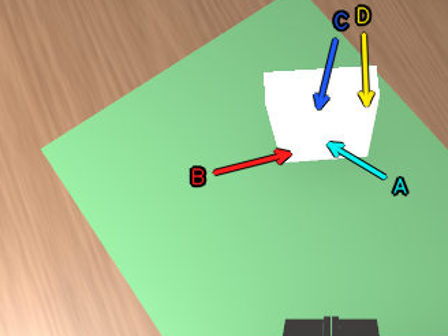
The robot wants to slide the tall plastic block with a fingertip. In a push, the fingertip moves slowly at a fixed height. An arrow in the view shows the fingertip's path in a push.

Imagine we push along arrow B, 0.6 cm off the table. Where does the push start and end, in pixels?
From (215, 172) to (288, 153)

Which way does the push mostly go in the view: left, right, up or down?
right

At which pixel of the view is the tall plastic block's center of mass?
(322, 120)

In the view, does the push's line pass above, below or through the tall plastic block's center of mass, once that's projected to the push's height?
Through it

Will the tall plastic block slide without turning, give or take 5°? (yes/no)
yes
